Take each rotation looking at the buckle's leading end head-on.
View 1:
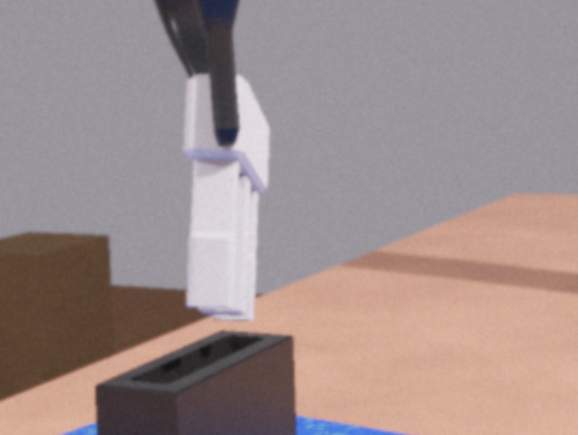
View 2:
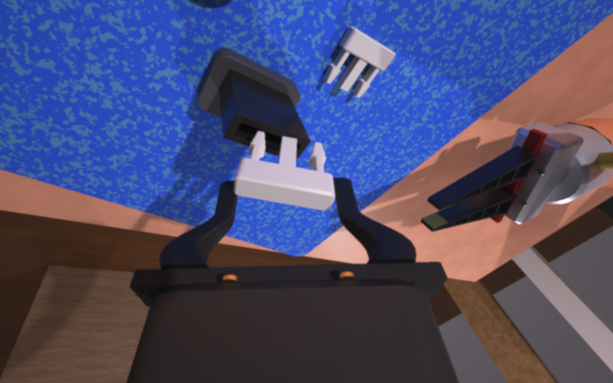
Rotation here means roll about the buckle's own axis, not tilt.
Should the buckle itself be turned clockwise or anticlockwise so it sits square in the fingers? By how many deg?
clockwise, 12 degrees
